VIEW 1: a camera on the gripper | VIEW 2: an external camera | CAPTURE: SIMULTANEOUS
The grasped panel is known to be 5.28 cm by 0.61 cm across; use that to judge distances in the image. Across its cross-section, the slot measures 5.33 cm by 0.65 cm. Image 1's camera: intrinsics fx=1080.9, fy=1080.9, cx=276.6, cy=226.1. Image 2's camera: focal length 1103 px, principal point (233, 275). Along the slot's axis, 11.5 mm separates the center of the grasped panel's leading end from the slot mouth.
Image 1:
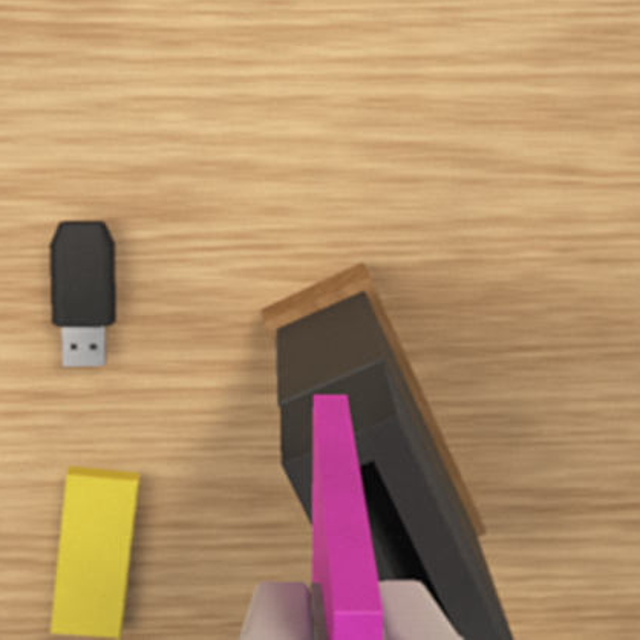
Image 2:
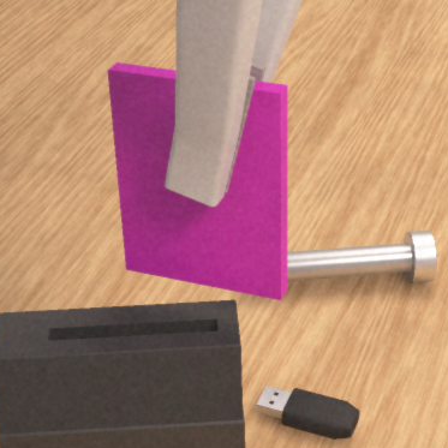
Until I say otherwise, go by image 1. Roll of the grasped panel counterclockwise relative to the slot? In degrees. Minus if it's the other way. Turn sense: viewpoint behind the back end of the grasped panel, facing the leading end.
-25
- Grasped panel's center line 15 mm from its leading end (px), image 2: (203, 239)
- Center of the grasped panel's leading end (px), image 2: (205, 280)
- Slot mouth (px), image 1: (411, 575)
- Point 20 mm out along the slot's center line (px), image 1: (424, 633)
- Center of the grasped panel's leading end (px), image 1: (328, 524)
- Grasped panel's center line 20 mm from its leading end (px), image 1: (333, 583)

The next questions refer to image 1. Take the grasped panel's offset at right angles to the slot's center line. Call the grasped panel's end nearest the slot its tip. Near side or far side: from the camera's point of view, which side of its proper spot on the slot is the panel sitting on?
Near side
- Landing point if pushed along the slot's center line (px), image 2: (206, 309)

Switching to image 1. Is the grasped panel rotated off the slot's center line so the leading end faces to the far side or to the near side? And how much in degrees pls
0°
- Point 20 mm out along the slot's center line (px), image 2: (128, 276)

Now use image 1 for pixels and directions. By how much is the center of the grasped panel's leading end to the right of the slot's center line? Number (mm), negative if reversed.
-14

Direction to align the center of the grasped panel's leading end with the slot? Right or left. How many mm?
14 mm right
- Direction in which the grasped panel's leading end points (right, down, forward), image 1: [0.00, -0.24, 0.97]
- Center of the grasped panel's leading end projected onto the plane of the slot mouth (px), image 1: (325, 495)
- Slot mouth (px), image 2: (133, 329)
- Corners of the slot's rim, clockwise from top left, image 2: (49, 328), (217, 319), (218, 331), (47, 340)
